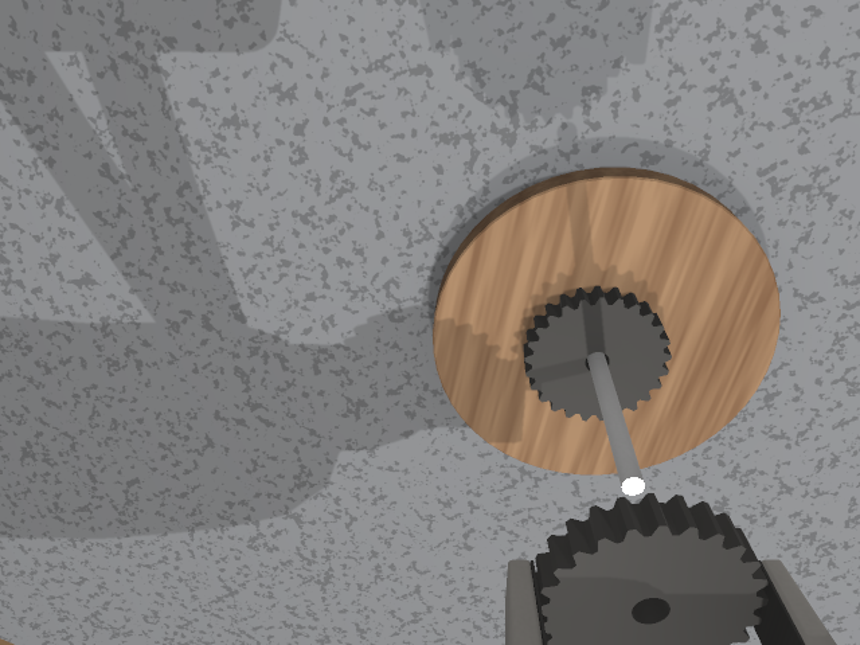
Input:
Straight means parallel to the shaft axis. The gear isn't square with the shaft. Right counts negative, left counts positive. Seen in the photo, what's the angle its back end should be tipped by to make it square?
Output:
3°
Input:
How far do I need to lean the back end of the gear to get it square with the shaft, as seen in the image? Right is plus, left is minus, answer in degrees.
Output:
-3°
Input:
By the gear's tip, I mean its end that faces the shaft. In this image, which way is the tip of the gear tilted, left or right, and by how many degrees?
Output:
Left, 3 degrees
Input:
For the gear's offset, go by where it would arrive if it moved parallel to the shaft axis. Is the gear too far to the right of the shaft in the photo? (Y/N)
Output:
N
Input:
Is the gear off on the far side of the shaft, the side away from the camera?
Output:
No
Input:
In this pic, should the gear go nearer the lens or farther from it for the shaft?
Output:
Farther
